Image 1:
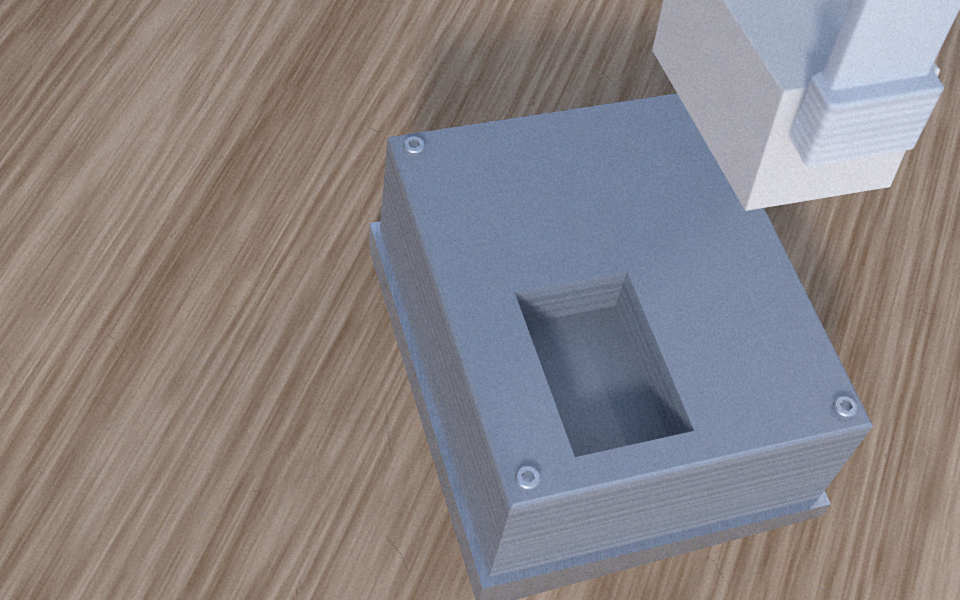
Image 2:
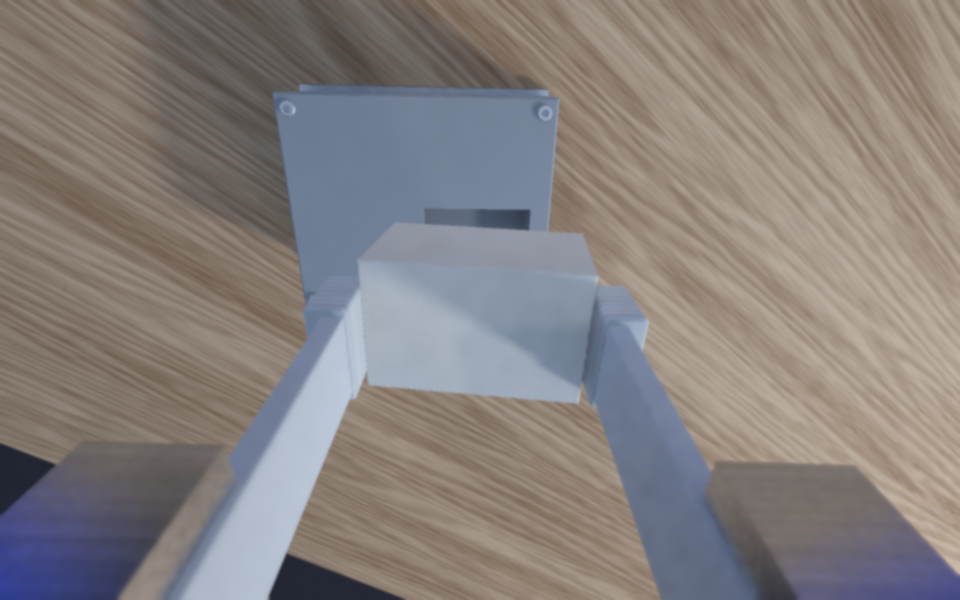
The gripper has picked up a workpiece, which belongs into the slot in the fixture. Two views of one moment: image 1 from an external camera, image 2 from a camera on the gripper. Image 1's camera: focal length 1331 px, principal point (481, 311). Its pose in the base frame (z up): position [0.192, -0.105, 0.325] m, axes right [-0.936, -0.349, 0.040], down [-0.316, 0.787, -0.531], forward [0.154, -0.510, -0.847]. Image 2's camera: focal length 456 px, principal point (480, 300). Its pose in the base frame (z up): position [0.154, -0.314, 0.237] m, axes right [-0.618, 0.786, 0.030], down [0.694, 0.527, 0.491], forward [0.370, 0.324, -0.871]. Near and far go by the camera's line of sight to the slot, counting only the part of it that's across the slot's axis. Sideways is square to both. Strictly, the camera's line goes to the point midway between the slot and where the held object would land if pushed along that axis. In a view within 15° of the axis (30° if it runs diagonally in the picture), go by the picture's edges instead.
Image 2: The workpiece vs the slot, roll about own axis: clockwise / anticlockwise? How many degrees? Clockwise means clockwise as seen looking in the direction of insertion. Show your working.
Across its leading end, its midline runs from (397, 277) to (575, 289)
Matched to the slot, that would run from (397, 278) to (575, 288)
So it's rolled about 1° clockwise
Final answer: 1 deg clockwise
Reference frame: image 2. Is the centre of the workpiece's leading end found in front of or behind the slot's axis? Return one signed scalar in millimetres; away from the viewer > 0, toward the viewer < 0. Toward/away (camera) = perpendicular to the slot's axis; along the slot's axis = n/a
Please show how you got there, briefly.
Image 2: leading end at (485, 283), slot at (475, 242)
Image 1: leading end at (766, 116), slot at (602, 360)
Let g be the gap along the axis, d the offset away from image 2's camera, and s the offset to the right in image 2
s ≈ 1.9 mm
In image 2 it looks 10.2 mm out along the axis: 0.31 g + 0.95 d - 0.01 s = 10.2
In image 1 it looks 53.1 mm out along the axis: 0.55 g - 0.56 d - 0.62 s = 53.1
Solving: g = 82.3 mm, d = -16.1 mm
Final answer: -16.1
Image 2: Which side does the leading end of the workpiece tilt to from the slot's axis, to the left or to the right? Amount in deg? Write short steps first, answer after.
Leading end at (485, 283)
20 mm back along its center line: (476, 319)
If it were straight, that would be at (489, 320)
The difference has a component of 12.3 px to the left
At about 4.74 px/mm, that's 12.3 / 4.74 = 2.6 mm
Its tail end leans asin(2.6 / 20) = 7° that way, so its leading end points to the right
Final answer: 7 deg right
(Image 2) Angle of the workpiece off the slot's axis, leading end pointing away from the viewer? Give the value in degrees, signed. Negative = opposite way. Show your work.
If it were straight, the workpiece would be seen about 23° from end-on
It's seen about 23° from end-on
Its tail end leans 23 - 23 = 0°
Final answer: 0
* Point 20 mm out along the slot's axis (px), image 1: (619, 313)
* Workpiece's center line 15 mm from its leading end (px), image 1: (786, 52)
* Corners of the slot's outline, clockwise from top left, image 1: (514, 292), (627, 271), (694, 430), (574, 457)
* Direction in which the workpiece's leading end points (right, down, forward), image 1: [-0.08, 0.65, 0.76]
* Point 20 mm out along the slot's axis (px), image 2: (476, 258)
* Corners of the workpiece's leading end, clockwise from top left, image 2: (395, 222), (582, 233), (568, 339), (400, 326)
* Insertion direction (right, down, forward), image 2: [-0.03, -0.42, 0.91]
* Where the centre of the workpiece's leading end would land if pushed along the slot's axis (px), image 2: (476, 205)
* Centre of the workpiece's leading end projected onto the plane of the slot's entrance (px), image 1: (665, 348)
